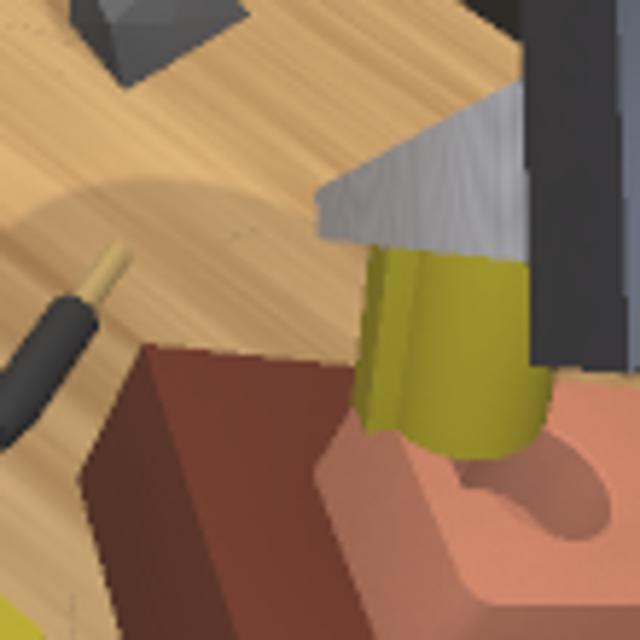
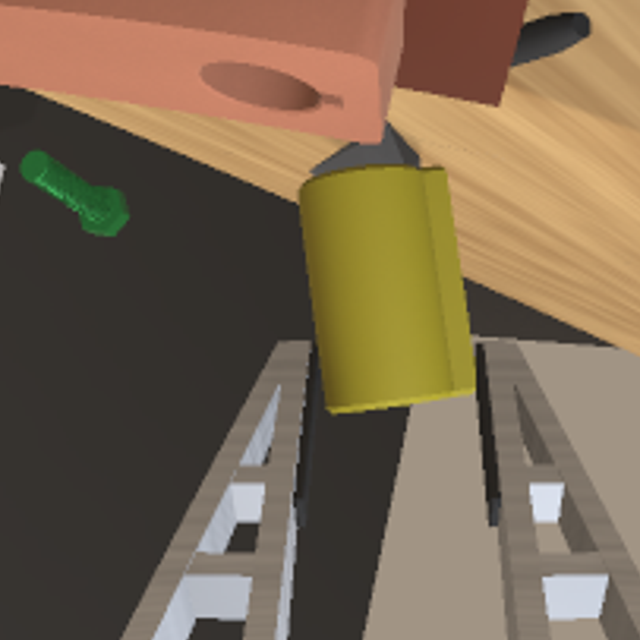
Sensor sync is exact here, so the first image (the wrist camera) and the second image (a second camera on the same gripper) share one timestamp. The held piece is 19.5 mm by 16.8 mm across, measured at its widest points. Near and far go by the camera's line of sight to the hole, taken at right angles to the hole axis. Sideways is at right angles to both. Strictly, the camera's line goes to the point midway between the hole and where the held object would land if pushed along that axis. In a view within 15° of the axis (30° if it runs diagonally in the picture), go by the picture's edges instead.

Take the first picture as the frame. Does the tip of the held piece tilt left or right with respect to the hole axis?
right

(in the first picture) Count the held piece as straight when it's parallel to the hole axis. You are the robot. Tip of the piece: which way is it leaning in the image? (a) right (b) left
a
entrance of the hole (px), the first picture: (544, 477)
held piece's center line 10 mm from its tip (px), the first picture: (476, 330)
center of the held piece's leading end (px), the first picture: (463, 406)

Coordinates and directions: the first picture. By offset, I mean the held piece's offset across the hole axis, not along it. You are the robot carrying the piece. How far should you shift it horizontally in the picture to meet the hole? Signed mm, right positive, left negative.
+11.1 mm

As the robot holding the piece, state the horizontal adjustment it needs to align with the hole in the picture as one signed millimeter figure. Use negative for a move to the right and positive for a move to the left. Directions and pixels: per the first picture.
-11.1 mm

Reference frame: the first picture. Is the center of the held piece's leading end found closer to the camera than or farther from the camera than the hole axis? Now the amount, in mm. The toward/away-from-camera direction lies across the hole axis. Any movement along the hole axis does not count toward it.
11.7 mm closer

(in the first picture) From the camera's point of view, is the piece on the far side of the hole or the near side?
The near side

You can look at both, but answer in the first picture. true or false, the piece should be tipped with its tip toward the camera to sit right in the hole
true

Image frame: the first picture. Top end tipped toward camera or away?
toward
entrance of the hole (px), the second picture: (259, 89)
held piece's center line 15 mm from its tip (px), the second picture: (376, 291)
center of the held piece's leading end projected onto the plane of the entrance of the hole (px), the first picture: (419, 471)
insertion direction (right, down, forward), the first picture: [-0.44, 0.72, 0.54]
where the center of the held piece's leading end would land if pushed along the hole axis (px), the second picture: (376, 108)
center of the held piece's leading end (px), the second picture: (360, 178)

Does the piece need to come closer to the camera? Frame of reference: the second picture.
No.

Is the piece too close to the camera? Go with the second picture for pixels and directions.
Yes.
